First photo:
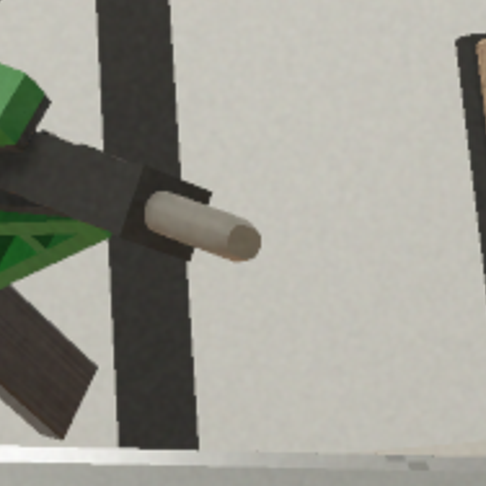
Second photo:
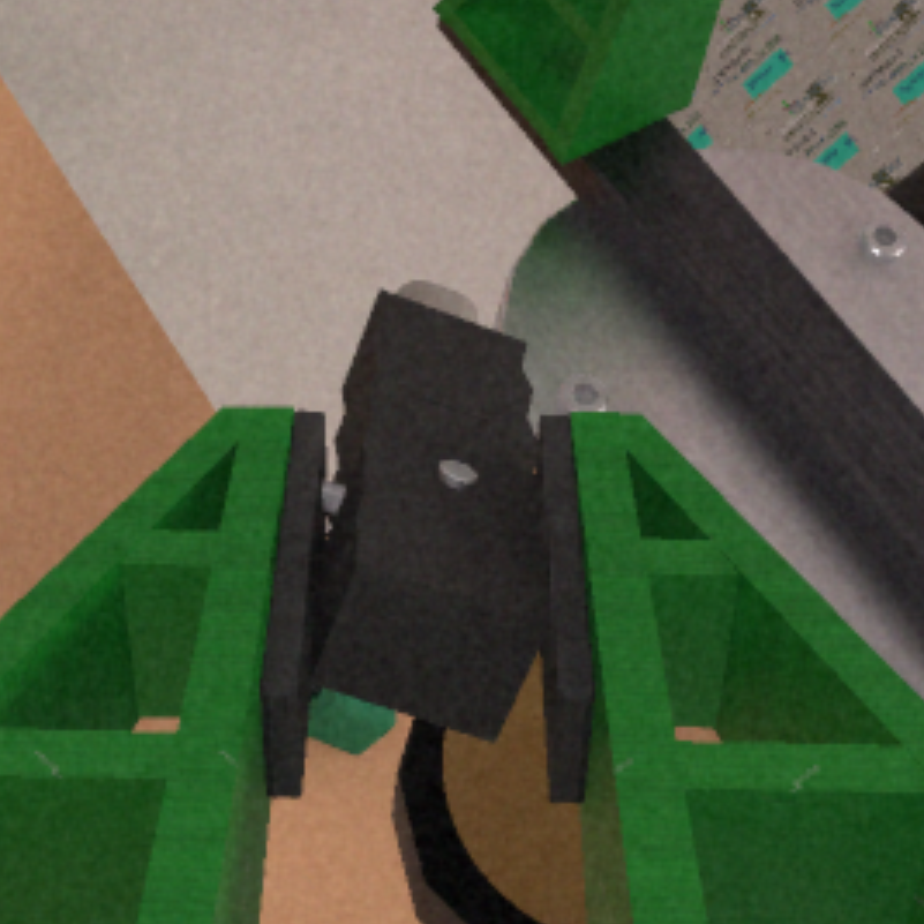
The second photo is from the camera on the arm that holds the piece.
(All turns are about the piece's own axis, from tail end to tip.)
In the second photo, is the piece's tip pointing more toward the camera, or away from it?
Away

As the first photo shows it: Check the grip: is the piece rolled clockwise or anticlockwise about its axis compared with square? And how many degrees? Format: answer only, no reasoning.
20 degrees anticlockwise

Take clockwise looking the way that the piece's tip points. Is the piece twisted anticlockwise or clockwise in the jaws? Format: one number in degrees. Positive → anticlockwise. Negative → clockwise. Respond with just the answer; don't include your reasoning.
-20

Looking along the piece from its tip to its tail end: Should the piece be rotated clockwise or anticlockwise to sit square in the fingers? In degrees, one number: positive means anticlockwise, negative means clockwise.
-20
